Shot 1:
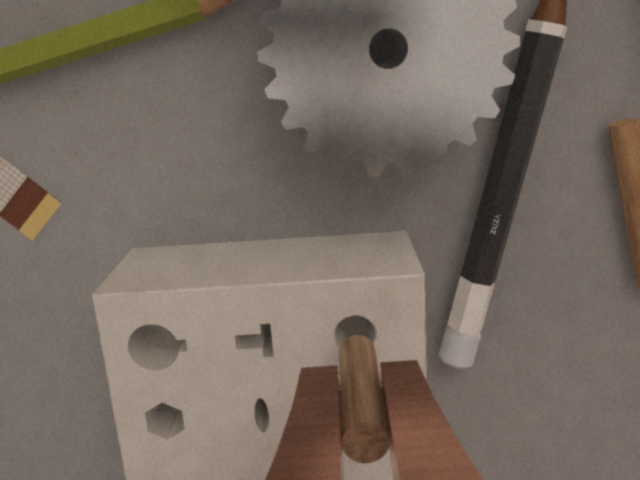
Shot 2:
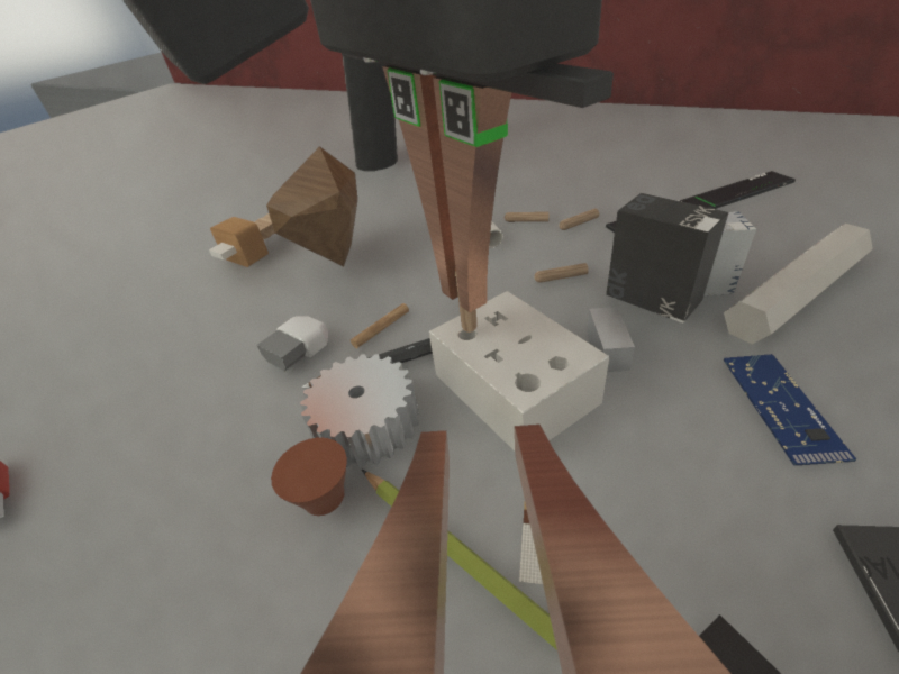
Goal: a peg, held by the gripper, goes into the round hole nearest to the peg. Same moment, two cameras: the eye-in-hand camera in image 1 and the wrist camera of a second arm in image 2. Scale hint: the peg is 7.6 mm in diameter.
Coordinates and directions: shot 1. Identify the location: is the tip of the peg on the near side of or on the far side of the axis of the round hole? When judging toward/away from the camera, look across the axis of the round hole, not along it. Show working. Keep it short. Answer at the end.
Shot 1: tip at x=356, y=345, round hole at x=355, y=335
Shot 2: tip at x=469, y=330, round hole at x=467, y=334
Let g be the gap along the axis, d the offset away from shot 1's camera, and s the offset to the right in shot 1
s ≈ 0.0 mm
In shot 1 it looks 2.2 mm out along the axis: 0.43 g + 0.9 d = 2.2
In shot 2 it looks 1.7 mm out along the axis: 0.77 g + 0.37 d + 0.52 s = 1.7
Solving: g = 1.3 mm, d = 1.8 mm
Final answer: far side

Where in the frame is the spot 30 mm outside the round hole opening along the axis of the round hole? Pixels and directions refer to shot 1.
x=363, y=413

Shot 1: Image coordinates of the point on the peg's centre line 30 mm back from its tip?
x=364, y=426

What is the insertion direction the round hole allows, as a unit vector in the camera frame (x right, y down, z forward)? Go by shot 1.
[0.00, -0.30, 0.95]

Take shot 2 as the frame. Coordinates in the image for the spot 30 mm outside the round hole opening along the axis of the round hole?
x=461, y=281

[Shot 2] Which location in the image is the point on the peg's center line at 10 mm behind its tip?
x=468, y=313

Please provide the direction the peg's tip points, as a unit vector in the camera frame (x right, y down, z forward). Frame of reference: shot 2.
[0.10, 0.75, 0.66]

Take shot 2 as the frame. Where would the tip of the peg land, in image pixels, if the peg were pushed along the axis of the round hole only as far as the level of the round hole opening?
x=470, y=332

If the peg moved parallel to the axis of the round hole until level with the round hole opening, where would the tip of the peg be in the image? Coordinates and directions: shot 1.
x=356, y=342
